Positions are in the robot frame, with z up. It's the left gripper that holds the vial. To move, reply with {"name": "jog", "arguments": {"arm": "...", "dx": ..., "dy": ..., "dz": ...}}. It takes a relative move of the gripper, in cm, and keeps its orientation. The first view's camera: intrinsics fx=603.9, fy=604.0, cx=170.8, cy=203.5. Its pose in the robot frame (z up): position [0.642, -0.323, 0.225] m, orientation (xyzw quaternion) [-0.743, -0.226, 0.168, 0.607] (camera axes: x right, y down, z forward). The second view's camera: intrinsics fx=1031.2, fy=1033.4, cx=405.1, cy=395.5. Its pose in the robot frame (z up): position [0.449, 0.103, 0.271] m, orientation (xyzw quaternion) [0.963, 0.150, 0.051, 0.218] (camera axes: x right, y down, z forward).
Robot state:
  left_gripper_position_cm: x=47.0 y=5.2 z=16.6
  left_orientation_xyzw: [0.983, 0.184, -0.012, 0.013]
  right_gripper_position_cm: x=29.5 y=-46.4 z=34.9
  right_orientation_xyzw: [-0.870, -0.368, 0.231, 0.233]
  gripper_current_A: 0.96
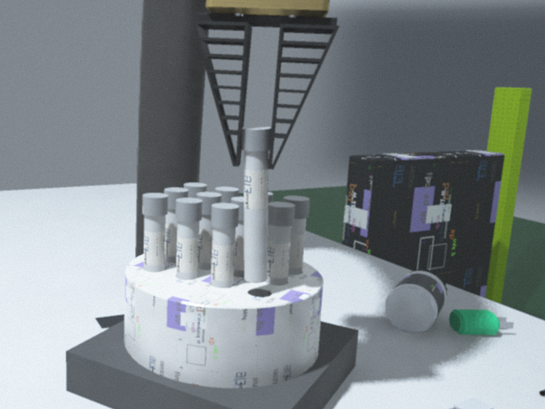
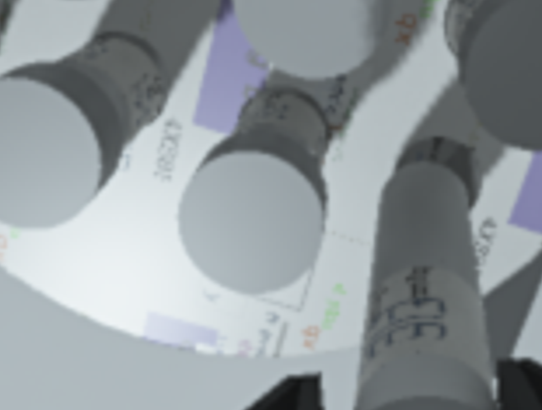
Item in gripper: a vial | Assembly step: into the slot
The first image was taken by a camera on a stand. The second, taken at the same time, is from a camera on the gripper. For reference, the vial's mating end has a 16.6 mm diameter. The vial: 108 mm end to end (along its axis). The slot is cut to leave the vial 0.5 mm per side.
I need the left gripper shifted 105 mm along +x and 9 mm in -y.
{"name": "jog", "arguments": {"arm": "left", "dx": 10.5, "dy": -0.9, "dz": 0.0}}
